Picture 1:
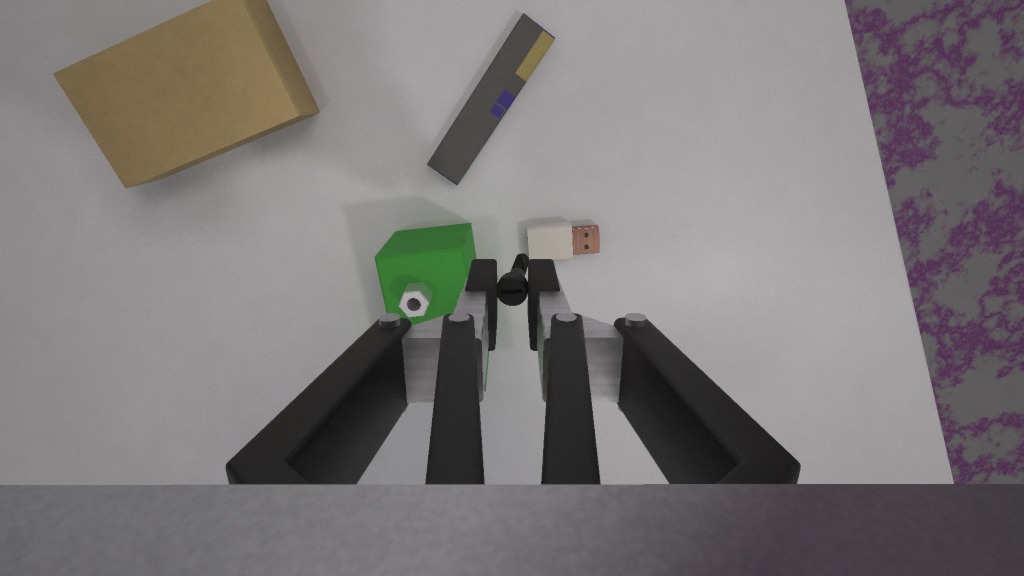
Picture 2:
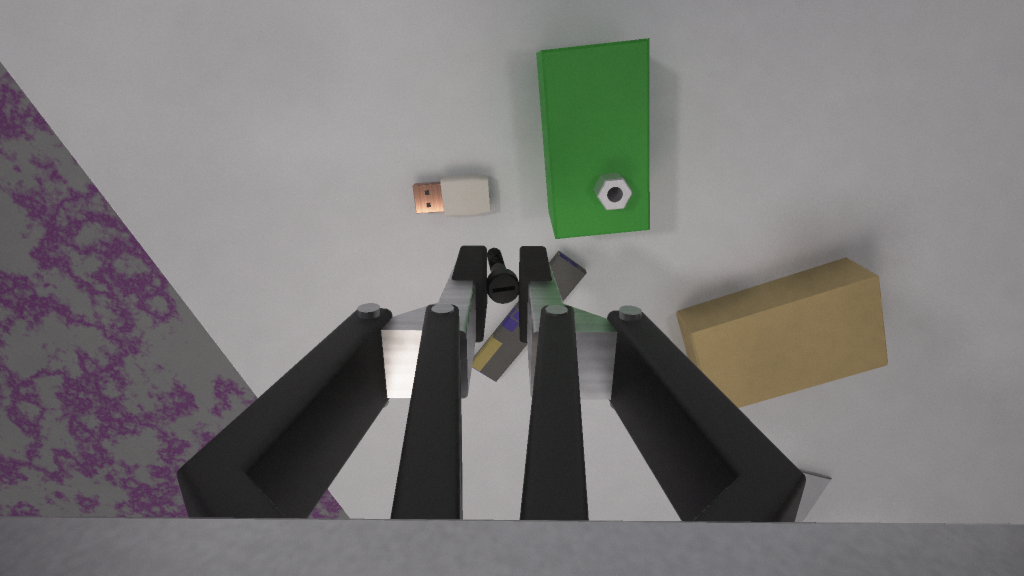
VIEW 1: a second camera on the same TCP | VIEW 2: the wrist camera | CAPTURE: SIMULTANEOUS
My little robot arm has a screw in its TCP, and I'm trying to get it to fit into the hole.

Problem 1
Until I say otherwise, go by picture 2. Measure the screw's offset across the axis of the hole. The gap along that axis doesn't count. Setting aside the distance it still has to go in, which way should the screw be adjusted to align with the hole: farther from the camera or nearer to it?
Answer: Nearer
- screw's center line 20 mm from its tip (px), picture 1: [515, 279]
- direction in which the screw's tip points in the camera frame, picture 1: [0.12, -0.36, 0.93]
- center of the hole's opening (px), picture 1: [413, 304]
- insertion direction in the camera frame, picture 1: [0.00, -0.35, 0.94]
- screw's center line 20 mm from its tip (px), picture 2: [499, 275]
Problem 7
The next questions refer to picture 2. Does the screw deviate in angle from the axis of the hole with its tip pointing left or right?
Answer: left
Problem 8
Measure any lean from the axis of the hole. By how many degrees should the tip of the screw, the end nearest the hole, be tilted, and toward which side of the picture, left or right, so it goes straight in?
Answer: 6.8° to the right
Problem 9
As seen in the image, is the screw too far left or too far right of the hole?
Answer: Too far left
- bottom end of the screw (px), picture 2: [493, 254]
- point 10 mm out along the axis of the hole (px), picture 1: [408, 315]
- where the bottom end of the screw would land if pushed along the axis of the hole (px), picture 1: [522, 254]
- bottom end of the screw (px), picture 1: [522, 259]
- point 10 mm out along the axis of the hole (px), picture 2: [620, 201]
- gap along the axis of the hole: 6.0 mm
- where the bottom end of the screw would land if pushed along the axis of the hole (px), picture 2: [494, 248]
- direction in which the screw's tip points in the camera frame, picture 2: [-0.12, -0.38, 0.92]
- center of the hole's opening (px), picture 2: [615, 194]
